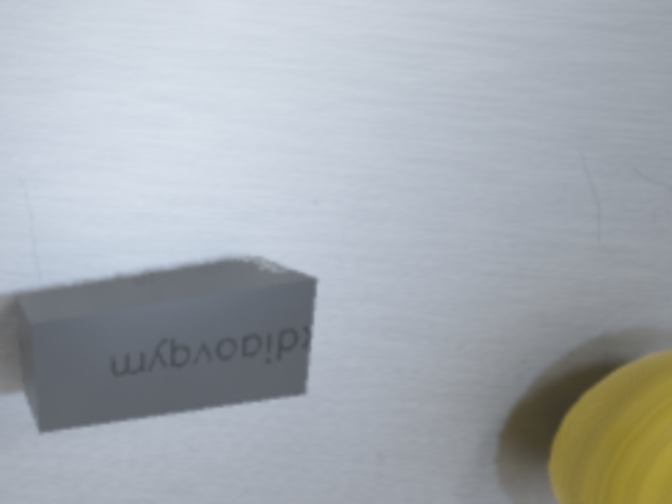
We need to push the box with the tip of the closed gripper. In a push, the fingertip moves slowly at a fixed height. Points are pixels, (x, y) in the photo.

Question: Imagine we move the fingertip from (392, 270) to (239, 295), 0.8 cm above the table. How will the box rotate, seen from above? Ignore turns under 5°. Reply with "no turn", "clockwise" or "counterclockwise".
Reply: no turn
